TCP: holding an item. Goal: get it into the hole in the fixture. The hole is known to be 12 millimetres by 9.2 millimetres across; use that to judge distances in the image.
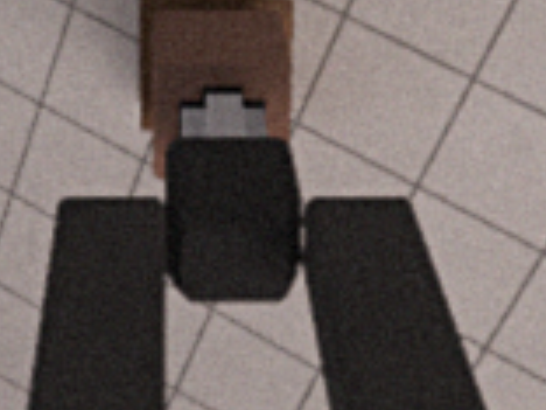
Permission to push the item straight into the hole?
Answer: Yes. It's lined up and straight, so guide it straight in.
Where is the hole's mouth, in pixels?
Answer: (221, 122)
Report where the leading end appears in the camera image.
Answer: (222, 127)
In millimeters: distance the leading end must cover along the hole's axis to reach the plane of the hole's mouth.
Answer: 1.3 mm
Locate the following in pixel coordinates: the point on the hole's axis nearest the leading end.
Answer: (222, 127)
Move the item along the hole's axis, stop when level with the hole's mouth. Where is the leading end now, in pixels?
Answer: (221, 122)
